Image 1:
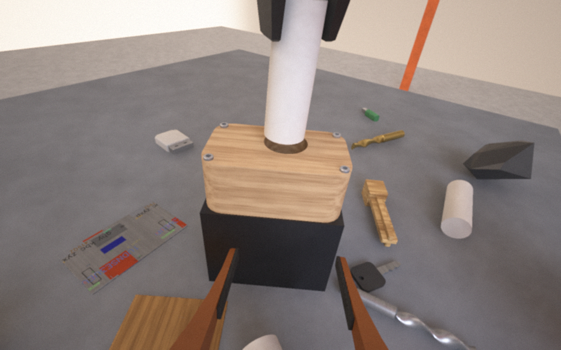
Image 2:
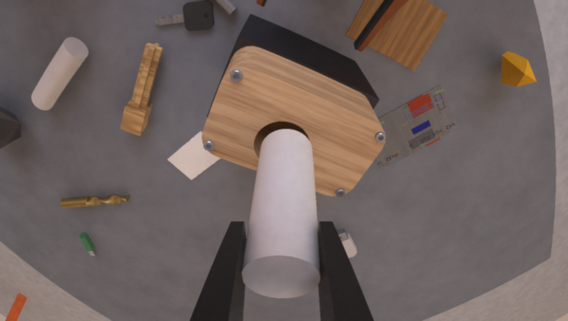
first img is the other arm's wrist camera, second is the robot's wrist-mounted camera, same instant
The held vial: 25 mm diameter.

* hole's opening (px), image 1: (285, 142)
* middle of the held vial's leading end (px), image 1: (284, 135)
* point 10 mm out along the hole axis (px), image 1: (287, 128)
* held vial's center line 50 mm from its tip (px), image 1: (294, 49)
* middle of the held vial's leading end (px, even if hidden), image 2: (286, 150)
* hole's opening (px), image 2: (281, 145)
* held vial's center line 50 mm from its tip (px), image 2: (283, 227)
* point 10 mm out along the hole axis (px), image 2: (281, 157)
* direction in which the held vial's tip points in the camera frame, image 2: [0.04, -0.59, 0.81]
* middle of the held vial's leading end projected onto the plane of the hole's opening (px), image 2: (286, 144)
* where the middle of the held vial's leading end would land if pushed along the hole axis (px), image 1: (283, 143)
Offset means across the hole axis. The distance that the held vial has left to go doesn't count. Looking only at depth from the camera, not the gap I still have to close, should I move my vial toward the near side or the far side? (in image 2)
Toward the far side.
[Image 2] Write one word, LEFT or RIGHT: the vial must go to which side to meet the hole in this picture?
LEFT
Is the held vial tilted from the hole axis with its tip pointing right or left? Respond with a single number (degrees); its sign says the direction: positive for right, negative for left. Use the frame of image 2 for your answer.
2
